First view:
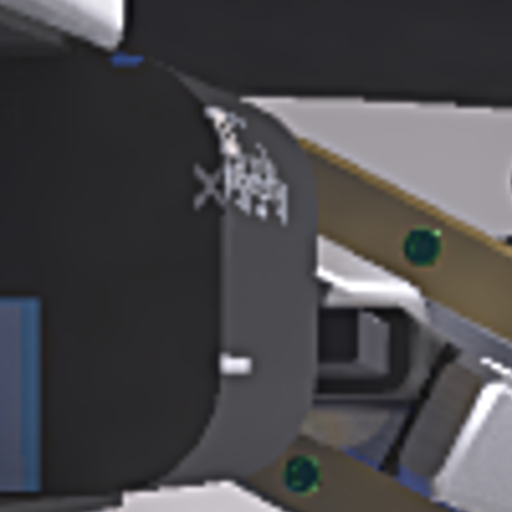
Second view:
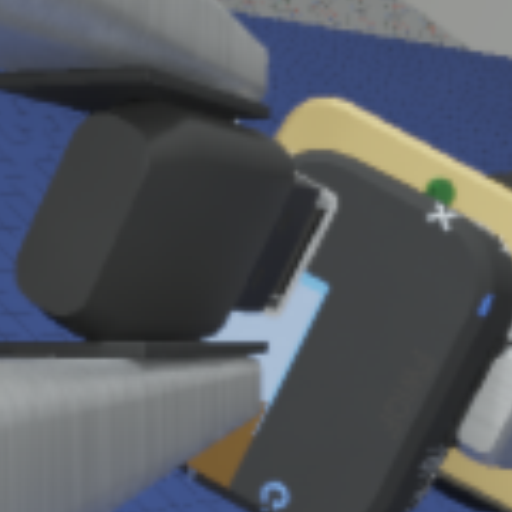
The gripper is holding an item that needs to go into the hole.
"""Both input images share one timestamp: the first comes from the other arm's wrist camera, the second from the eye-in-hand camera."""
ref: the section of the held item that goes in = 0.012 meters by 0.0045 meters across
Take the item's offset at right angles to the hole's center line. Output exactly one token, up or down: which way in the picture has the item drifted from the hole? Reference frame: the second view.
down
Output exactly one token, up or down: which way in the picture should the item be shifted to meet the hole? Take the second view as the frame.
up
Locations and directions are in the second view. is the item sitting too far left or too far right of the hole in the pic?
too far right
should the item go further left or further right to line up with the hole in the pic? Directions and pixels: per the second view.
further left
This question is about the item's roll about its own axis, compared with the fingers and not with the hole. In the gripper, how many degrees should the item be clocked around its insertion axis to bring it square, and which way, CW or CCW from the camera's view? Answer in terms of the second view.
28° CCW
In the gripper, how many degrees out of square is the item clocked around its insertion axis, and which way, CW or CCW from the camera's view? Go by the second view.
28° CW
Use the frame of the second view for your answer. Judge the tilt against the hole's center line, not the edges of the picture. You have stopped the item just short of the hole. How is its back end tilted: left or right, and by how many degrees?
Left, 5°
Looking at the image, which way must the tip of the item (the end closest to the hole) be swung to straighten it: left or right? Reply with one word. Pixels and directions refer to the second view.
left
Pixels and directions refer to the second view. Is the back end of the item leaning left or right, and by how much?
Left, 5°
